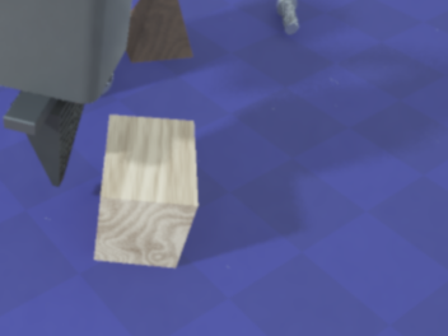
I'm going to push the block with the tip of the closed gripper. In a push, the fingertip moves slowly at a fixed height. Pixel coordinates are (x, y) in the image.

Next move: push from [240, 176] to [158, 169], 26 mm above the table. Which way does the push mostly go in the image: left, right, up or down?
left

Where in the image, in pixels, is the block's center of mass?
[142, 191]

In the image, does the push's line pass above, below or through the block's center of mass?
Above it

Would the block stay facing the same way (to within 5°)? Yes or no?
No
